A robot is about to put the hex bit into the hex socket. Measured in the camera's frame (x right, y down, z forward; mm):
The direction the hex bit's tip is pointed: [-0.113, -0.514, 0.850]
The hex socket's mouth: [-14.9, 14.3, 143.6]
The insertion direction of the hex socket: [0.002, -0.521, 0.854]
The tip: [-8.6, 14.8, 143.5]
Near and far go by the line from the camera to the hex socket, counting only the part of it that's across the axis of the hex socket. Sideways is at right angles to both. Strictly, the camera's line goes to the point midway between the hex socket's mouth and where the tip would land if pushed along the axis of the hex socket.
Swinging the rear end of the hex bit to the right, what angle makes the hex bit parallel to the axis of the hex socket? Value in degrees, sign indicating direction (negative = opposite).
-7
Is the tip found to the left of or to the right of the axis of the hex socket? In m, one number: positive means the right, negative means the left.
0.006
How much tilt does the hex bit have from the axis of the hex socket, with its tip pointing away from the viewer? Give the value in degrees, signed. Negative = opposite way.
1
